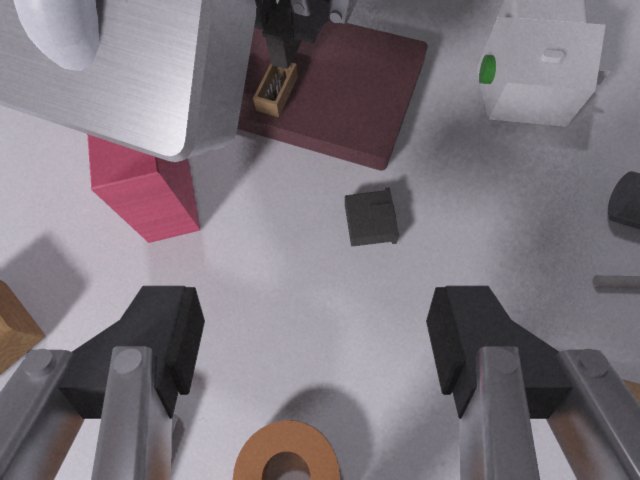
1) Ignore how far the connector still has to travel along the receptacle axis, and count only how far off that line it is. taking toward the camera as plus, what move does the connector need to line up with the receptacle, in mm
+16.0 mm

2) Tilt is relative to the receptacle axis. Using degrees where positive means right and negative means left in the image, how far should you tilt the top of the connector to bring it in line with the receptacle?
2°

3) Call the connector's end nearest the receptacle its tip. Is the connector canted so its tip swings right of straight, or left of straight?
Right

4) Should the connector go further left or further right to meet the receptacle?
left
